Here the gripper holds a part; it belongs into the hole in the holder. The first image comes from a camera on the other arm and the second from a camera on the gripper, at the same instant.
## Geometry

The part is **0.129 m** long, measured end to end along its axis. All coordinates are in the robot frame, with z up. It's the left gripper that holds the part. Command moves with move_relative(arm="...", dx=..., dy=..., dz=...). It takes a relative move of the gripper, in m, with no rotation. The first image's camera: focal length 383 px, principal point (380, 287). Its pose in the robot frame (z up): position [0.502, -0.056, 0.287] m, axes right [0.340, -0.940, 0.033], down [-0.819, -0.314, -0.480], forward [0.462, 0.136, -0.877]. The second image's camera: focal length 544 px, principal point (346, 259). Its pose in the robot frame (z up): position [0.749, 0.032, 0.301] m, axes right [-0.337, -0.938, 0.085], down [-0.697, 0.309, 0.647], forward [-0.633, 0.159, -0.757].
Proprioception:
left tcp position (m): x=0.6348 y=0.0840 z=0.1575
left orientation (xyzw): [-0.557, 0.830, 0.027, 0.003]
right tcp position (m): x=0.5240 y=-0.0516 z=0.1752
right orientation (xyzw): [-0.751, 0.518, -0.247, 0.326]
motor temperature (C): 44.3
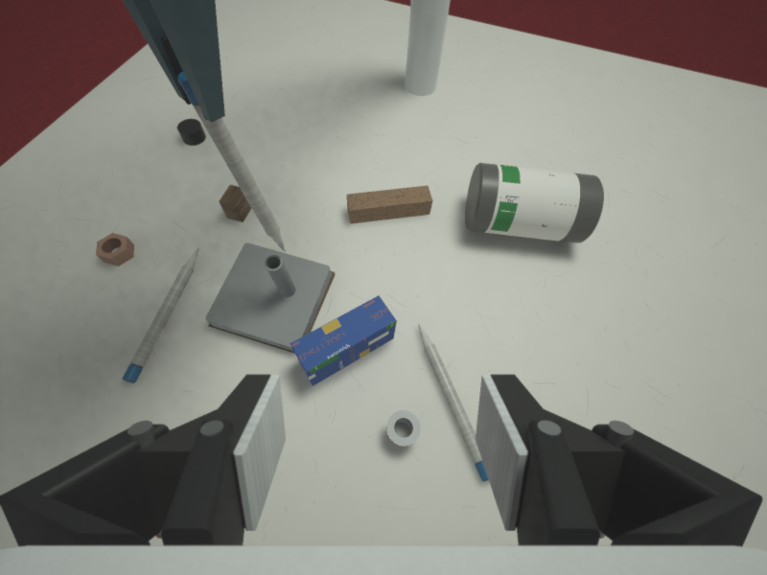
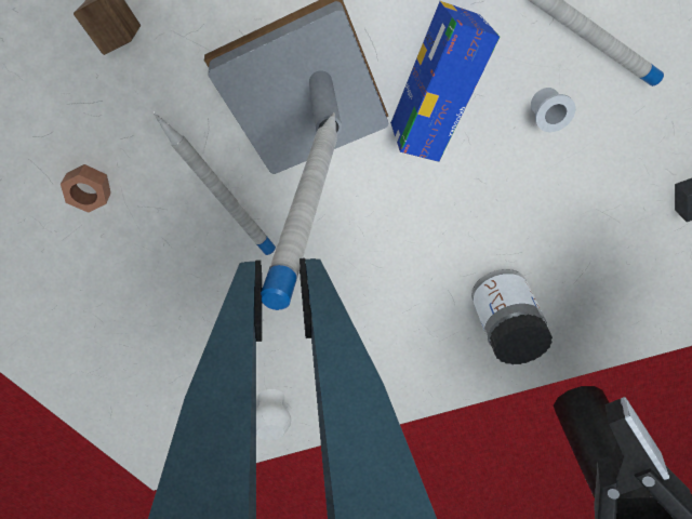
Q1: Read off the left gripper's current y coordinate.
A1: 0.0840 m
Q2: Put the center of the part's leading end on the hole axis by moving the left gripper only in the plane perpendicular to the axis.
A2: move_relative(arm="left", dx=-0.0094, dy=0.0058, dz=-0.0007)
